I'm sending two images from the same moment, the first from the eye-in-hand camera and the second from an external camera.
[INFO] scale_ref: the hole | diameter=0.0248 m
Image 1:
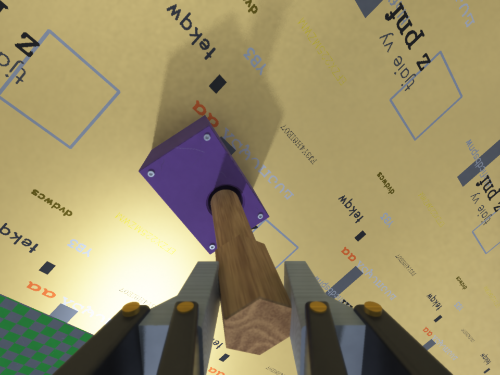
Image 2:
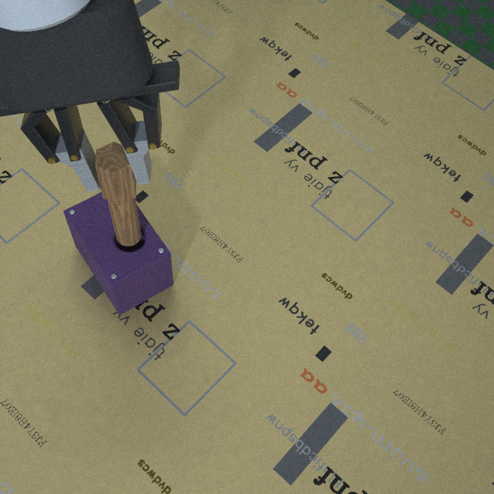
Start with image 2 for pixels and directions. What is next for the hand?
It's lined up and straight, so guide it straight in.
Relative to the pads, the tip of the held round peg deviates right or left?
Left
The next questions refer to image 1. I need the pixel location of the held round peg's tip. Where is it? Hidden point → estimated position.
[224, 201]
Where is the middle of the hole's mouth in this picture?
[225, 202]
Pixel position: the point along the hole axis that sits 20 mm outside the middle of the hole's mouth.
[229, 215]
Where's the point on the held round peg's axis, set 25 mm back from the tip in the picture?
[229, 218]
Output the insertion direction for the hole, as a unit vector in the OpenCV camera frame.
[-0.20, -0.36, 0.91]
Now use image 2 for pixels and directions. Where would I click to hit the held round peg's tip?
[128, 236]
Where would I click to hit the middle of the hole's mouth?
[129, 237]
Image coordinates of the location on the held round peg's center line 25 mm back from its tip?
[125, 220]
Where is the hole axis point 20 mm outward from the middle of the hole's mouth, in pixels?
[127, 224]
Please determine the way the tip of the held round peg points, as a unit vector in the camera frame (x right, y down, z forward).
[-0.07, 0.48, 0.88]
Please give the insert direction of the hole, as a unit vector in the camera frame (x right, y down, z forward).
[-0.07, 0.47, 0.88]
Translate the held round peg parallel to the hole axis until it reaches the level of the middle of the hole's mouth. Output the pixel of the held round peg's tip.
[128, 236]
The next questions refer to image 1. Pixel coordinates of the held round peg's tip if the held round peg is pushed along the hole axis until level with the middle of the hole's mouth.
[224, 201]
